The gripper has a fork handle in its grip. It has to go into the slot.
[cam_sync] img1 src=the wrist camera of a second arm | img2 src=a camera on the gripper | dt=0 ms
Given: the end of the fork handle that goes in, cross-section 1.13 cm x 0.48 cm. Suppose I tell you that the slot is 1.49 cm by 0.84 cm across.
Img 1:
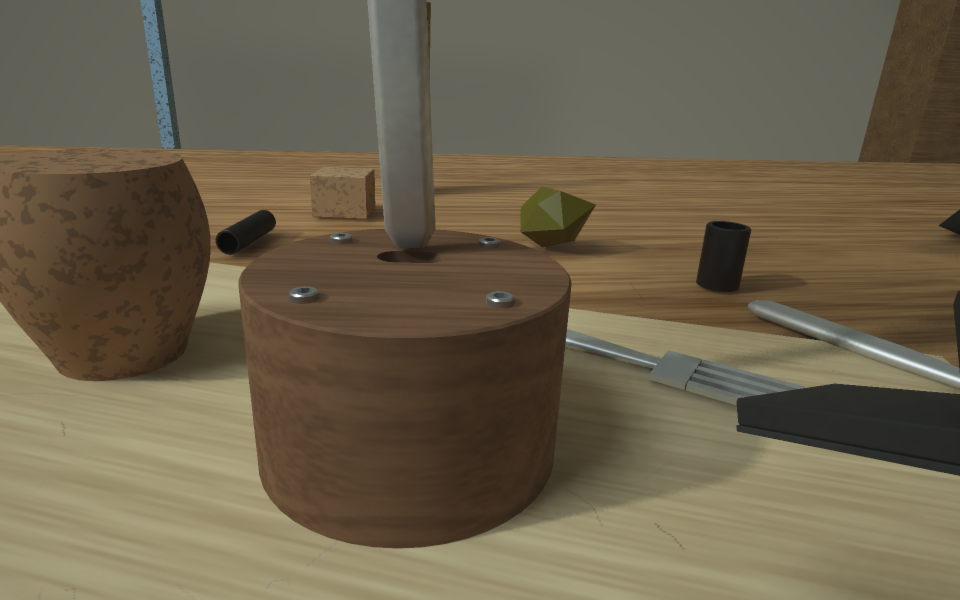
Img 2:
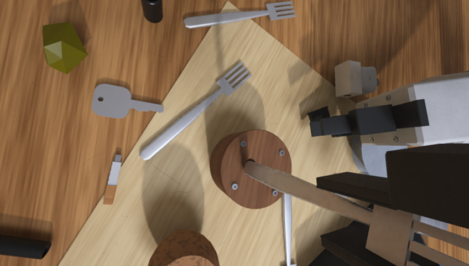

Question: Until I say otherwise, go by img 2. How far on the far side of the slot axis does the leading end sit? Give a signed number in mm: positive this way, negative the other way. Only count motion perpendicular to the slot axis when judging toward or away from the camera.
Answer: -4.2

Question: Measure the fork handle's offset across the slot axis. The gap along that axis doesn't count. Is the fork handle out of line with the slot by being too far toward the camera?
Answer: Yes

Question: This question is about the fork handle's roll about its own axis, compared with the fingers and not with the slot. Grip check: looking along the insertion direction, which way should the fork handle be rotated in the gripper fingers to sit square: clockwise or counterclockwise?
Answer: Counterclockwise

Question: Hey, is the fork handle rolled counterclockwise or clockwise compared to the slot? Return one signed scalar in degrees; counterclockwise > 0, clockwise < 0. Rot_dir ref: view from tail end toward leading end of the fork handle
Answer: -4

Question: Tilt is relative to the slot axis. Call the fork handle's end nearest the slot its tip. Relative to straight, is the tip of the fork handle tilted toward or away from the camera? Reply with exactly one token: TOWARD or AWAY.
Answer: TOWARD

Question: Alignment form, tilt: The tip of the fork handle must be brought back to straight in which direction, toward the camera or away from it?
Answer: The tip must be brought back 3° away from the camera.
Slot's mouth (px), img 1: (411, 256)
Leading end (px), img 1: (411, 245)
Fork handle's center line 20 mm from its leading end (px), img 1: (406, 155)
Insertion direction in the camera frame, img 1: [-0.04, 0.93, 0.36]
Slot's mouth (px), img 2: (250, 167)
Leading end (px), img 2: (246, 166)
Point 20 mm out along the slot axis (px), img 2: (261, 170)
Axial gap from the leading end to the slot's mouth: 1.3 mm
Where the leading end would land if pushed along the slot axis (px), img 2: (245, 166)
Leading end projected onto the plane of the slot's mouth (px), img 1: (411, 251)

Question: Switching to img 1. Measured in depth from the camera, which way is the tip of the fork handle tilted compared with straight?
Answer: Away from the camera
